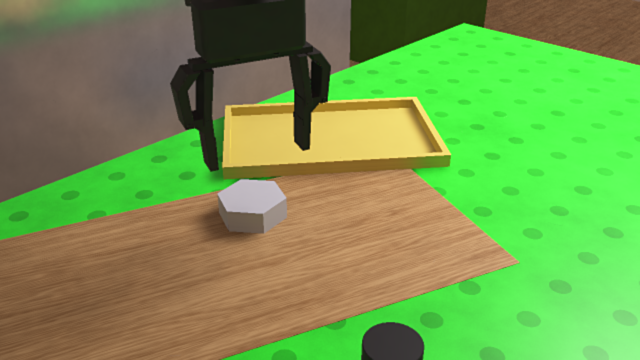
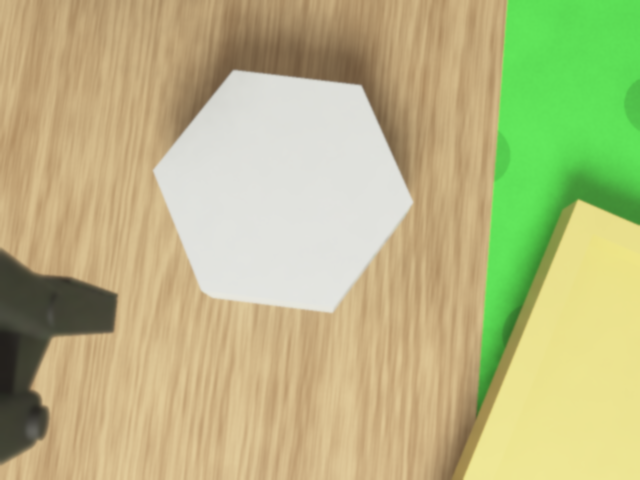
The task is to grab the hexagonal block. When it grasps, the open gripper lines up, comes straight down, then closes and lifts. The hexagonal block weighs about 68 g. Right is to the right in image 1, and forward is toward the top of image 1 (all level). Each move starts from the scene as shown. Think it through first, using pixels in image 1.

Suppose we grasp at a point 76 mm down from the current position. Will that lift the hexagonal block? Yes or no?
Open fingertips: (222, 235) and (299, 214)
Their height above the table: 12 mm
Way in: clear.
The fingers overlap it by 12 mm from their tips.
They meet a corner or a slope.
That's too steep for friction to hold.
Answer: No

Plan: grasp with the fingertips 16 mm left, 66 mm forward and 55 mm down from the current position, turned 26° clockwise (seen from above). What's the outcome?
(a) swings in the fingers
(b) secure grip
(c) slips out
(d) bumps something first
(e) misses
Open fingertips: (212, 171) and (289, 171)
Their height above the table: 33 mm
Way in: clear.
Between the pads: nothing. They close 10 mm short of it.
Answer: e

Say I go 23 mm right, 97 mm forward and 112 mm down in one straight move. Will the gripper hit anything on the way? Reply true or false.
Path of the gripper's tip: (257, 155) to (290, 201)
Height above the table: 88 mm to -24 mm
After 87 mm, a finger hits the hexagonal block at (238, 188).
Answer: true
